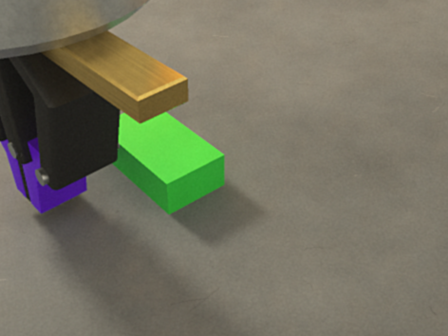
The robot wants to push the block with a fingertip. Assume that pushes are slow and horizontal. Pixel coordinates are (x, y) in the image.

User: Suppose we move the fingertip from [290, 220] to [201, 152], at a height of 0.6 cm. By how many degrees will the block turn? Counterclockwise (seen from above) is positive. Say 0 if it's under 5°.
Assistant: 15
